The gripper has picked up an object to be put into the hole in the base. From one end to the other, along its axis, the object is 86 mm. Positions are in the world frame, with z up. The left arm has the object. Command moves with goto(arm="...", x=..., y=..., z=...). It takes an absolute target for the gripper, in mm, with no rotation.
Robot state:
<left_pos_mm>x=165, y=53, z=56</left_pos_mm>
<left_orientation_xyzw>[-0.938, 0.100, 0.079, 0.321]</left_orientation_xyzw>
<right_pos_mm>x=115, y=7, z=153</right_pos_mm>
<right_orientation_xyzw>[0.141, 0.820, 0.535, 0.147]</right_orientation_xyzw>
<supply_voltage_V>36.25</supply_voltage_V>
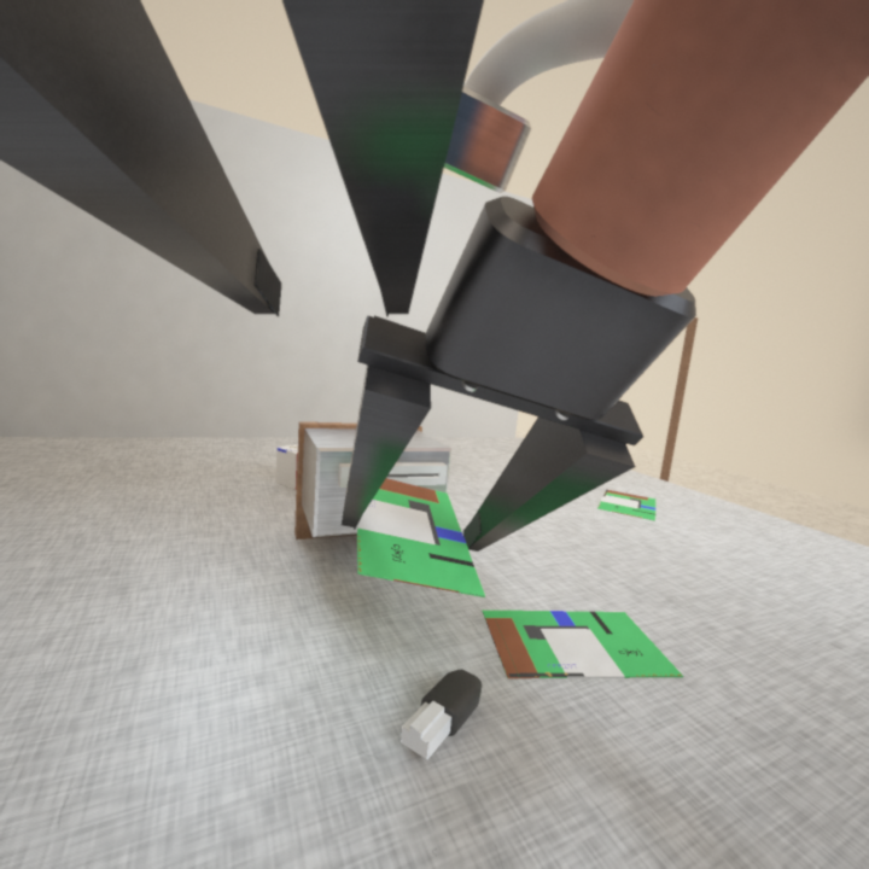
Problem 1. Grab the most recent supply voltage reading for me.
36.25 V
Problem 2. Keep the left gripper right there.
goto(arm="left", x=165, y=53, z=56)
